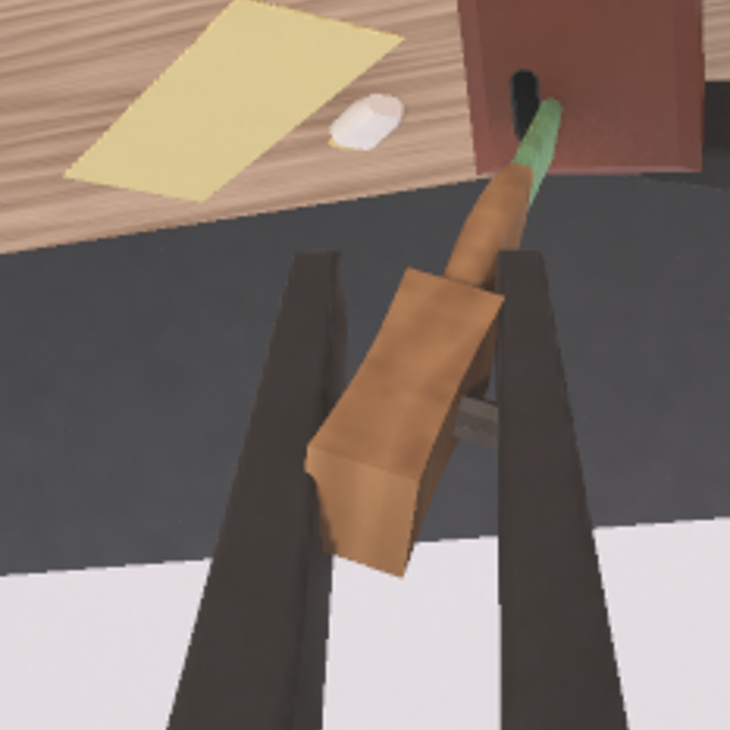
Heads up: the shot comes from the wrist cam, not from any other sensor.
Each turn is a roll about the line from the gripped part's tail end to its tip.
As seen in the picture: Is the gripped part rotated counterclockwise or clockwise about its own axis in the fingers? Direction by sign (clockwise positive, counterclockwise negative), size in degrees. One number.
8

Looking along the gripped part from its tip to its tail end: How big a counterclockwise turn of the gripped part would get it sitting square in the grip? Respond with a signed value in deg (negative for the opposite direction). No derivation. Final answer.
-8

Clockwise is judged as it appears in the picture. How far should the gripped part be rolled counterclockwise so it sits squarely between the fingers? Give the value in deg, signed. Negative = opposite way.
8

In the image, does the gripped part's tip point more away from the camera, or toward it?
away

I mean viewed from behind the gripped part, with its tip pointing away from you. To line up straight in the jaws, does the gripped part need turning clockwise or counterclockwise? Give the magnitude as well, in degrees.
counterclockwise, 8°
